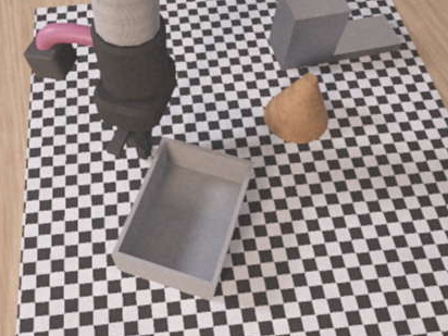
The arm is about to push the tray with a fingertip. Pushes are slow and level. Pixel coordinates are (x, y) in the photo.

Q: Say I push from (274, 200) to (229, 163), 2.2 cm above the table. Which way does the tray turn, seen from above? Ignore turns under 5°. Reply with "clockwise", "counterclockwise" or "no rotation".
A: counterclockwise

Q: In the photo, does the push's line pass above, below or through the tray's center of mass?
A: Above it
